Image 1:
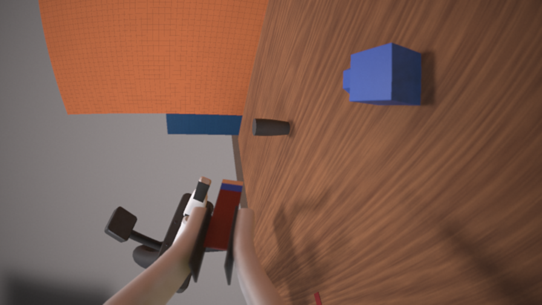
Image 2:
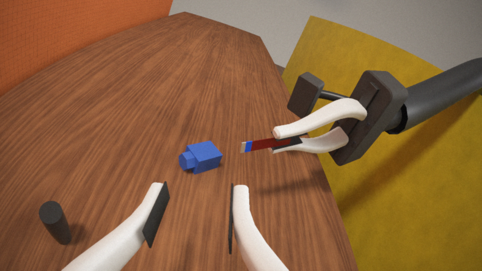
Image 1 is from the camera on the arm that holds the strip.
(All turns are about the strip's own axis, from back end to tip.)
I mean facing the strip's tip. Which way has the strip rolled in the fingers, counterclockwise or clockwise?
counterclockwise
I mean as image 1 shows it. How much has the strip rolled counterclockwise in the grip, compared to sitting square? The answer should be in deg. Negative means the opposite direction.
-8
